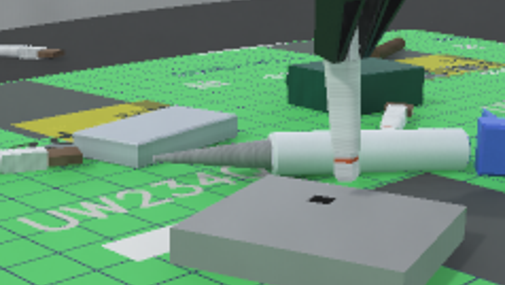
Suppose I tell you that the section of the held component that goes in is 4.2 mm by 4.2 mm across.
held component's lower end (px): (347,180)
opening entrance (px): (321,199)
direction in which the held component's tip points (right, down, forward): [0.09, 0.95, 0.29]
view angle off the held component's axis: 78 degrees
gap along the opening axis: 3 mm
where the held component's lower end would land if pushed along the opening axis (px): (346,195)
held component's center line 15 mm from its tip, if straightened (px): (350,114)
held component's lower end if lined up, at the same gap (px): (322,184)
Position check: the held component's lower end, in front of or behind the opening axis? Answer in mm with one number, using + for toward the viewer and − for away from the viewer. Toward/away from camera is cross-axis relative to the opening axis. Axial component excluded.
-5
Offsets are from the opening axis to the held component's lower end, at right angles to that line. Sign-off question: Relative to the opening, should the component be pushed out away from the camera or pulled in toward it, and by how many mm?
In toward the camera, 5 mm
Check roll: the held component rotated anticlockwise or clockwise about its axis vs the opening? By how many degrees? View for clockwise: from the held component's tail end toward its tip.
Unclear from this view: somewhere between 31 degrees clockwise and 22 degrees anticlockwise. A closer look or another angle would help.
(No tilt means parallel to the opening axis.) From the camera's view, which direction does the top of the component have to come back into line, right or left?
Right
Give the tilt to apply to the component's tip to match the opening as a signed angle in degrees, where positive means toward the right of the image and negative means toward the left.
-5°
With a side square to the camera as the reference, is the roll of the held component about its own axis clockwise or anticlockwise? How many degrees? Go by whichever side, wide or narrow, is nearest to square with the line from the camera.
Unclear from this view: somewhere between 36 degrees clockwise and 17 degrees anticlockwise. I'd look again from closer, or from another side.
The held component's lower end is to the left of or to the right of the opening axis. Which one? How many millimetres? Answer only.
5 mm right
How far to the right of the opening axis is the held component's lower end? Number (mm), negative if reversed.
5
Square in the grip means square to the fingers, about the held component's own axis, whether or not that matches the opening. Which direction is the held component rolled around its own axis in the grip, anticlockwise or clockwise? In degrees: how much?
Can't tell exactly from this view: somewhere between 16 degrees clockwise and 37 degrees anticlockwise. A closer look or another angle would help.
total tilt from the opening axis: 6 degrees
